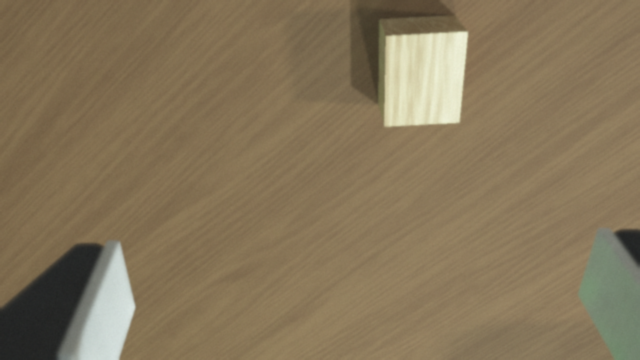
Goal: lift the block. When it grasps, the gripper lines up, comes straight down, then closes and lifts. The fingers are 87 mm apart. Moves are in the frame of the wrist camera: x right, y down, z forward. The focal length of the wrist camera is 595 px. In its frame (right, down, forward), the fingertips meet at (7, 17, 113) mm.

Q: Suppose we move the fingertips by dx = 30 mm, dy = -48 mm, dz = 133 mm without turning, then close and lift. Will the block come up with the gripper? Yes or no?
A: Yes

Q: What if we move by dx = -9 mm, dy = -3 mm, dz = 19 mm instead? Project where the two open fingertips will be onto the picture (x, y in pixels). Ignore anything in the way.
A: (116, 248) and (507, 238)

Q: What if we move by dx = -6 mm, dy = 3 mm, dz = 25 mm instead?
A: (135, 271) and (510, 261)

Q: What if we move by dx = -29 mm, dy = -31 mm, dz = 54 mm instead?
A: (88, 131) and (399, 125)

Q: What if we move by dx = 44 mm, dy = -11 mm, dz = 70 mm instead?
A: (345, 200) and (626, 193)

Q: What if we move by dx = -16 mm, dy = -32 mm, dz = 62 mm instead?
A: (142, 129) and (438, 123)
